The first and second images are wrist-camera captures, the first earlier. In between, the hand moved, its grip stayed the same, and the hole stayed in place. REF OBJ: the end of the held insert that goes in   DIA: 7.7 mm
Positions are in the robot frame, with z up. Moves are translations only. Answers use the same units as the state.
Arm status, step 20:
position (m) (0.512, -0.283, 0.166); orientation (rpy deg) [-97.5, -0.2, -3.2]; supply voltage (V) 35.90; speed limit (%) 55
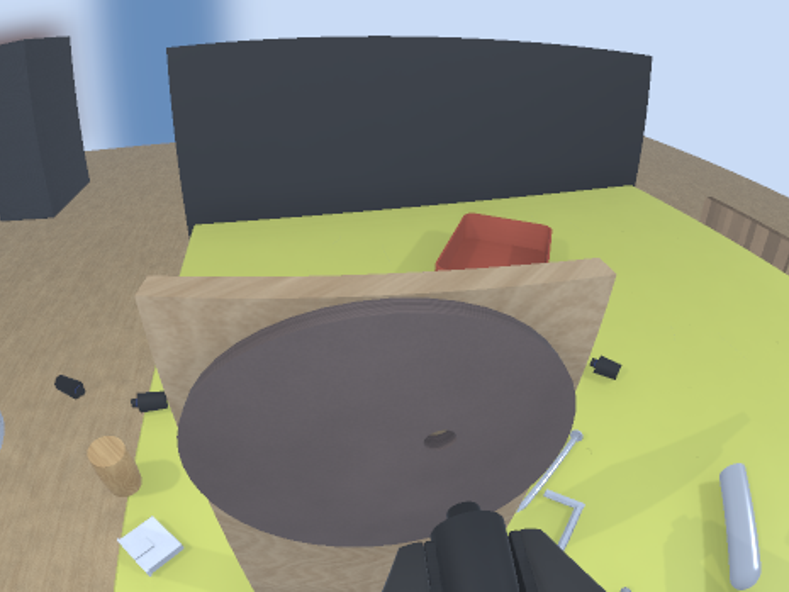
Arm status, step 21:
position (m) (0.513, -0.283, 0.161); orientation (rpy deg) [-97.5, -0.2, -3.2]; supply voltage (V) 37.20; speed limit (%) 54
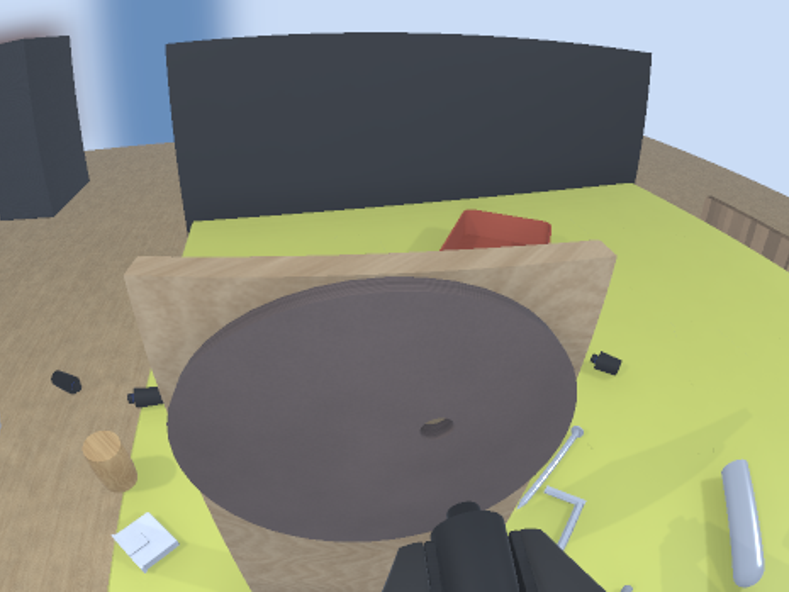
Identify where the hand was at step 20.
(0.512, -0.283, 0.166)
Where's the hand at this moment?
(0.513, -0.283, 0.161)
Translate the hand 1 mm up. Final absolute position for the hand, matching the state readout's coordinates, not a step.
(0.513, -0.283, 0.162)
